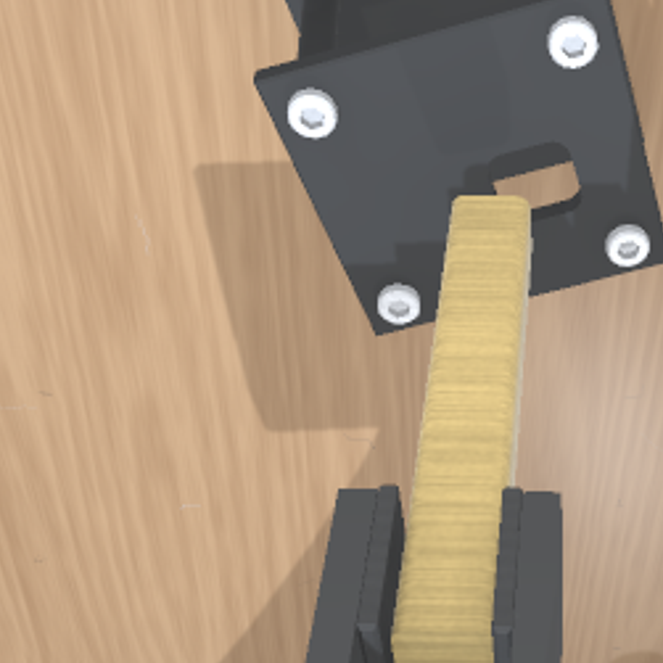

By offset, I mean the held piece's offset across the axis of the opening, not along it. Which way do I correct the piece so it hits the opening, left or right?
right
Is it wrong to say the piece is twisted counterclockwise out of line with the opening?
Yes
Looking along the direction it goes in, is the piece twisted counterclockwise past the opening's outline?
No.
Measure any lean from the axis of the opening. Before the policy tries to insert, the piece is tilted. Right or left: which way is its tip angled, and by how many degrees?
Right, 6.6 degrees
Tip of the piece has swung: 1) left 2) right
2
